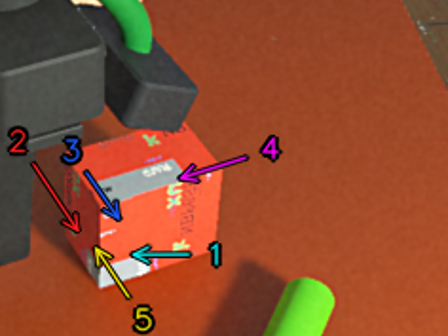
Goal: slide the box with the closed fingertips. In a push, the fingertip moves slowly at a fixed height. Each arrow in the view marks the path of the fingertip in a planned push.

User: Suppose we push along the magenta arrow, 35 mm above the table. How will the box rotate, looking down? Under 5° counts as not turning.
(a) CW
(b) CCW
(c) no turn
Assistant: c
